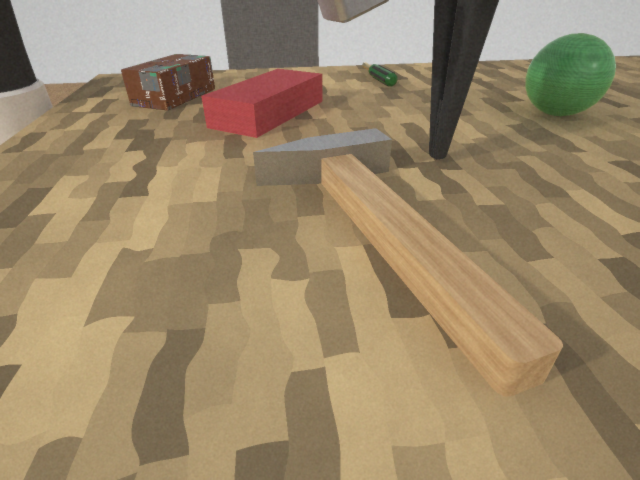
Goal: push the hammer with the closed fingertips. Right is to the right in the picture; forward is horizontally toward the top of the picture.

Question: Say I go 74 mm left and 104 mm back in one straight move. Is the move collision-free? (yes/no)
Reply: no
